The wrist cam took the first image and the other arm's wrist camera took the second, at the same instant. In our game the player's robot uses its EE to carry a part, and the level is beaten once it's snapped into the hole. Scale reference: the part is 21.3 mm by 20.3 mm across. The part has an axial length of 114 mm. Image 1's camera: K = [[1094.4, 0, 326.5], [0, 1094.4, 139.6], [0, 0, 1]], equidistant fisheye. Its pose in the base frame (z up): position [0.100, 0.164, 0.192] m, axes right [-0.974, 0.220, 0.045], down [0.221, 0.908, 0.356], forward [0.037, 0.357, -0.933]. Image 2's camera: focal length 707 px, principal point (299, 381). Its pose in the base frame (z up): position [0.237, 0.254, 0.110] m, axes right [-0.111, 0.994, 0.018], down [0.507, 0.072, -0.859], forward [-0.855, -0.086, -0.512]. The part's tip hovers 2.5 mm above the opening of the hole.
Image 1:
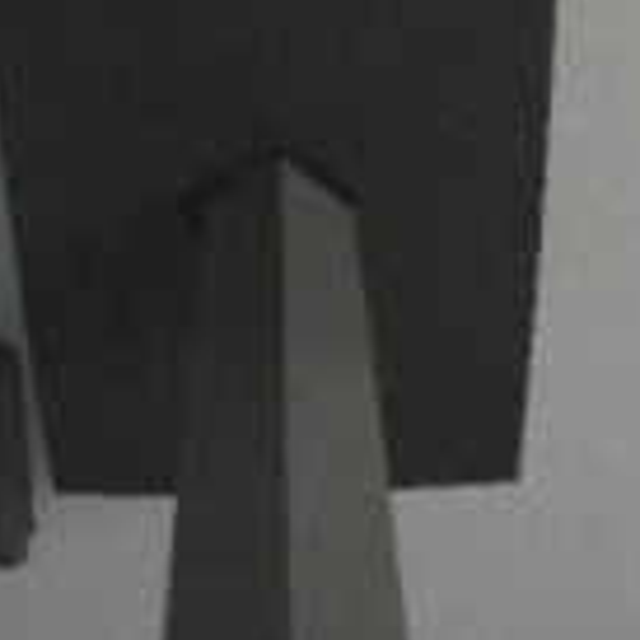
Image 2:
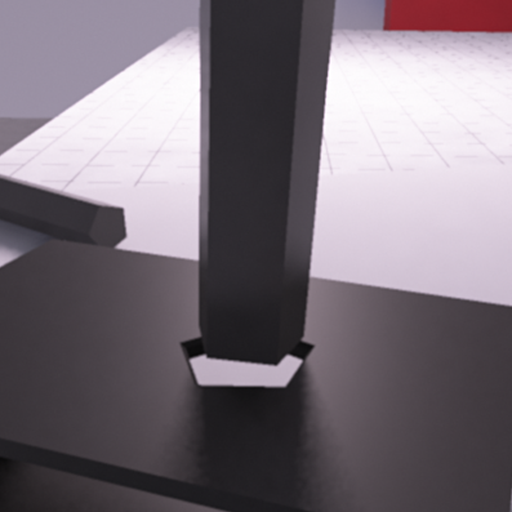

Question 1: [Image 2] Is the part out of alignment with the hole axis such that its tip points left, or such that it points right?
left

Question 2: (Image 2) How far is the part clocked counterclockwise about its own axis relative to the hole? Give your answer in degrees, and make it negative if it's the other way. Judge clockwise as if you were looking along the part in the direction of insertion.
-4

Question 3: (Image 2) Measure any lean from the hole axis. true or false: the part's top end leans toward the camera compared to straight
true

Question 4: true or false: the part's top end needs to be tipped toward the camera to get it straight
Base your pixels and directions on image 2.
false

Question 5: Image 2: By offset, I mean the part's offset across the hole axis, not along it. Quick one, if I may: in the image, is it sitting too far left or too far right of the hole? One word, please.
right

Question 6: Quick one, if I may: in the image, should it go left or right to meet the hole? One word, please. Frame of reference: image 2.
left

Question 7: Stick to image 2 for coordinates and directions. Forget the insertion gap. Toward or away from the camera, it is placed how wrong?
Too far away from the camera
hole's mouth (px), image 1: (266, 222)
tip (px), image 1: (279, 228)
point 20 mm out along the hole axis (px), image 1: (265, 285)
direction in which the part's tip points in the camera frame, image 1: [-0.04, -0.42, 0.91]
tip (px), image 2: (248, 339)
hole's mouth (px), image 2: (245, 354)
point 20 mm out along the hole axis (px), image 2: (243, 257)
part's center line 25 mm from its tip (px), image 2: (254, 215)
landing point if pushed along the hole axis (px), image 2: (248, 350)
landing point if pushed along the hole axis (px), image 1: (279, 221)
